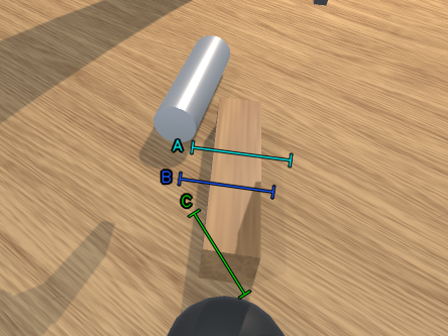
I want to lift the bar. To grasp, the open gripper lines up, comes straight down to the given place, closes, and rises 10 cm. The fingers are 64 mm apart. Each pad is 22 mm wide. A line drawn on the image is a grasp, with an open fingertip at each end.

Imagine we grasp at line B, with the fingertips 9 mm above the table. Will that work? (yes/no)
yes
